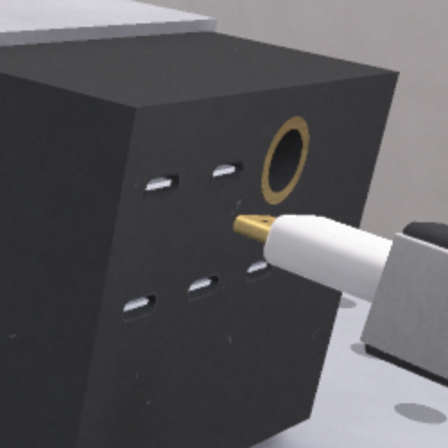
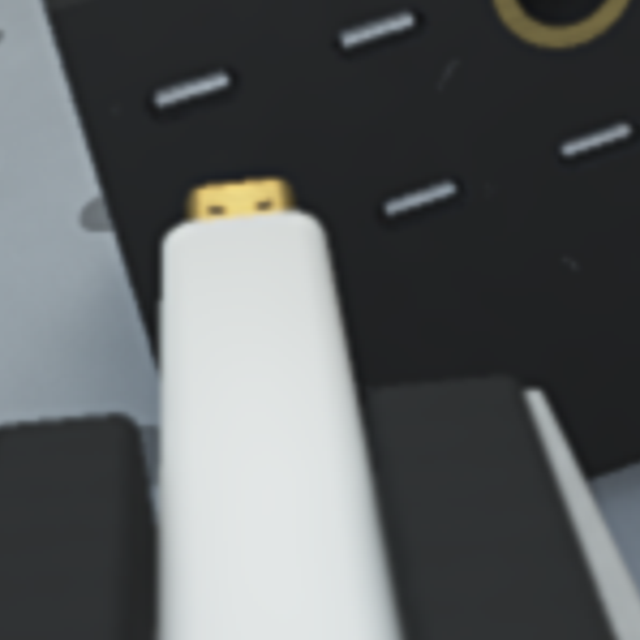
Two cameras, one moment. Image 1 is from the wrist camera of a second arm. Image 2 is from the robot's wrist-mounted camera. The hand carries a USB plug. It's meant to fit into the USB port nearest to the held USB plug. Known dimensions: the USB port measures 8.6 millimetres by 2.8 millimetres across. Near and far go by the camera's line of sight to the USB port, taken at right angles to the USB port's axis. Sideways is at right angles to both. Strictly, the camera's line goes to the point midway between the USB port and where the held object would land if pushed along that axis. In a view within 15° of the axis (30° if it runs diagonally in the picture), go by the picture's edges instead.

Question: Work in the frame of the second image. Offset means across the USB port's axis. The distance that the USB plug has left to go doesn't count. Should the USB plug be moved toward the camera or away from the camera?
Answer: toward the camera
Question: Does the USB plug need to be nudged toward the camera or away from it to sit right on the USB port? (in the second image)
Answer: Toward it
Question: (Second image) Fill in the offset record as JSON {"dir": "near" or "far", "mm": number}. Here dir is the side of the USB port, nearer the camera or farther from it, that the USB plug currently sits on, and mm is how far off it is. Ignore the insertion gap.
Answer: {"dir": "far", "mm": 1.5}
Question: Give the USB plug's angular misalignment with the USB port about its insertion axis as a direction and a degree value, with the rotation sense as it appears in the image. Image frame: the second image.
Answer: clockwise 6 deg
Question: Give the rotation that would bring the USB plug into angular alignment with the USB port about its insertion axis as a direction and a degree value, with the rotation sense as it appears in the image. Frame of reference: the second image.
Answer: anticlockwise 6 deg
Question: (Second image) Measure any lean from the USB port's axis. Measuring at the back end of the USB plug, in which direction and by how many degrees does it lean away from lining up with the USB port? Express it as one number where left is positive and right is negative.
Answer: +10°
